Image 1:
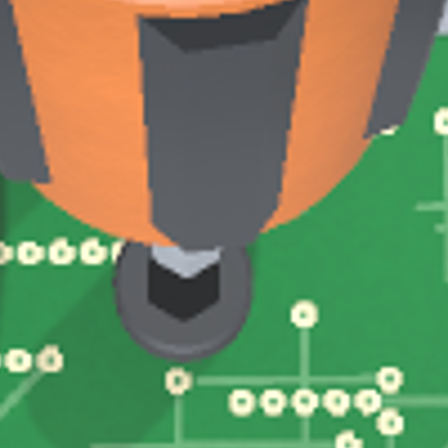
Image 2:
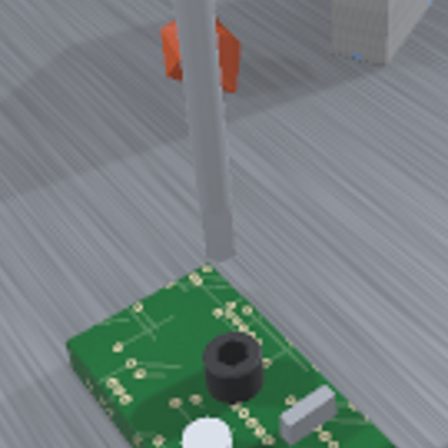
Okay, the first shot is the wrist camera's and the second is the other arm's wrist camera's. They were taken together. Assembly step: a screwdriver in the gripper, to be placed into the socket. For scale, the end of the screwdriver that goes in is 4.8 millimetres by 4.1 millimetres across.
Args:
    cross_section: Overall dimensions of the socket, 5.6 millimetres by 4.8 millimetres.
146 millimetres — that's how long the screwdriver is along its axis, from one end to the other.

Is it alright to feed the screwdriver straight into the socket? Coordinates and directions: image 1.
Yes. It's lined up and straight, so push it straight in.
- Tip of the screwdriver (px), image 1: [186, 240]
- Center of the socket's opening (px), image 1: [183, 280]
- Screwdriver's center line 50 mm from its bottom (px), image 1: [185, 123]
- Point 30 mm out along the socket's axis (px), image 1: [182, 226]
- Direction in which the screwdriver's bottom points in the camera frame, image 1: [-0.01, 0.33, 0.95]
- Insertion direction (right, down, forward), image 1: [0.00, 0.32, 0.95]
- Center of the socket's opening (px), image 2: [232, 352]
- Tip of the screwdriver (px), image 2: [220, 252]
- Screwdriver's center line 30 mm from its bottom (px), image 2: [202, 83]
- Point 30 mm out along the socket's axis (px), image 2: [218, 212]
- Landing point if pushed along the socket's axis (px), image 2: [230, 352]
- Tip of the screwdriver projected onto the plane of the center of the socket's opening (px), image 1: [187, 279]

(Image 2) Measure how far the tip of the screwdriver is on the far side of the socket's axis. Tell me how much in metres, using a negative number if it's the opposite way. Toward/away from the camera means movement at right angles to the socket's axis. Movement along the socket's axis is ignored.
0.0002
